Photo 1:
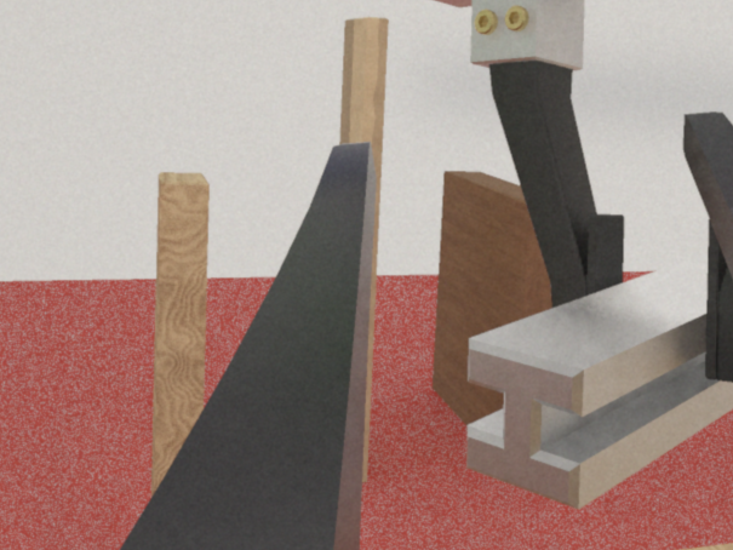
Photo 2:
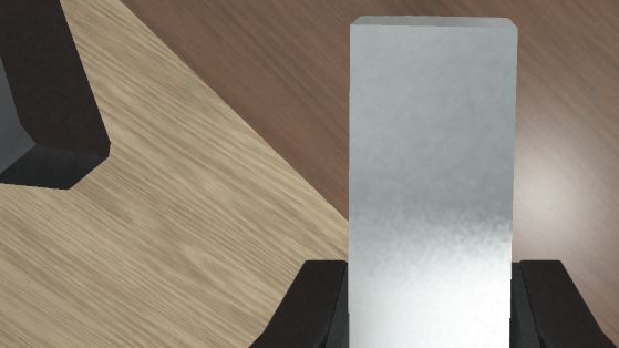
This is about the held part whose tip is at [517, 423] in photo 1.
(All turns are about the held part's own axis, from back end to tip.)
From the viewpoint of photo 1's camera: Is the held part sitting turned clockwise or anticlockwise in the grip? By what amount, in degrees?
6° clockwise
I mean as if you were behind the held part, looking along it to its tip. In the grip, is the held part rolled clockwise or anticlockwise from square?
anticlockwise
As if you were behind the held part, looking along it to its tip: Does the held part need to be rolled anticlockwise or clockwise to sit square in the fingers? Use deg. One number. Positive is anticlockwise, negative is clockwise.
-6
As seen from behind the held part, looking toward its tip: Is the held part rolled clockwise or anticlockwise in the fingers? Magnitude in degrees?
6° anticlockwise
